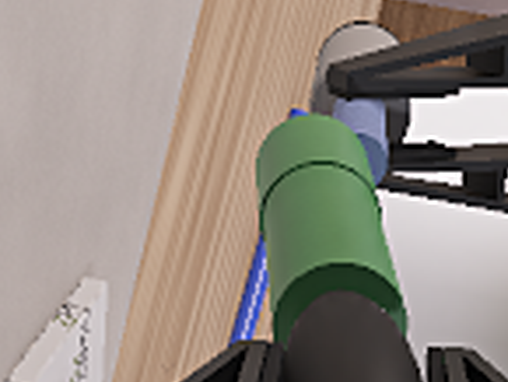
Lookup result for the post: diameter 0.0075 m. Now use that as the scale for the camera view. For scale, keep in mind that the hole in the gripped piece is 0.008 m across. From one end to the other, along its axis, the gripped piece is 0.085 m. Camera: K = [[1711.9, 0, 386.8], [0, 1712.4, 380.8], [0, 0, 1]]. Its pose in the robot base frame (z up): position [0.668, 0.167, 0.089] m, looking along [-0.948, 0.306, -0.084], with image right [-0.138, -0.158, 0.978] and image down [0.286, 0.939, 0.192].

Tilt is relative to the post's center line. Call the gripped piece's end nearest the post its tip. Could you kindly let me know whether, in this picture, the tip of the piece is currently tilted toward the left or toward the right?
The tip is tilted toward the left.

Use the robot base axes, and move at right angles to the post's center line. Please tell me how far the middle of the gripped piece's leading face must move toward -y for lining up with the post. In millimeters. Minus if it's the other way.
1.4

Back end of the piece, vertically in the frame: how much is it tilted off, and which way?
6°, down

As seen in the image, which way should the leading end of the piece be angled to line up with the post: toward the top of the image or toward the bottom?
bottom

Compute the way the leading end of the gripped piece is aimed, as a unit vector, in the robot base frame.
[-0.97, -0.09, -0.25]

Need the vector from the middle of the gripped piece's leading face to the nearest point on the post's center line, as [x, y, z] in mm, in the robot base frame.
[-0.8, -1.4, 5.4]

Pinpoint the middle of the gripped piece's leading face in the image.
[311, 168]

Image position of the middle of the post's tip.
[357, 162]

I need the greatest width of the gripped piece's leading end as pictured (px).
112 px

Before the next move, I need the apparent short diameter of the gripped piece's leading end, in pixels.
108 px

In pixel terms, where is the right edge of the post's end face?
[387, 162]

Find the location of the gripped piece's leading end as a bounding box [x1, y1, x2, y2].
[255, 113, 367, 221]

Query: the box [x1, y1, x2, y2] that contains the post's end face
[327, 132, 386, 191]

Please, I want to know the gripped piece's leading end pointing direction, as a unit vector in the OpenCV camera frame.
[-0.09, -0.41, 0.91]

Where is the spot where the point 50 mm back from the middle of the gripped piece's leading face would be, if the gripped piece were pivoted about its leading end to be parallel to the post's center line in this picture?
[293, 268]

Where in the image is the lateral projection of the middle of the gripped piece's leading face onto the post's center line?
[356, 164]

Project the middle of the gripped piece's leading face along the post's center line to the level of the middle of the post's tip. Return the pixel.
[311, 166]
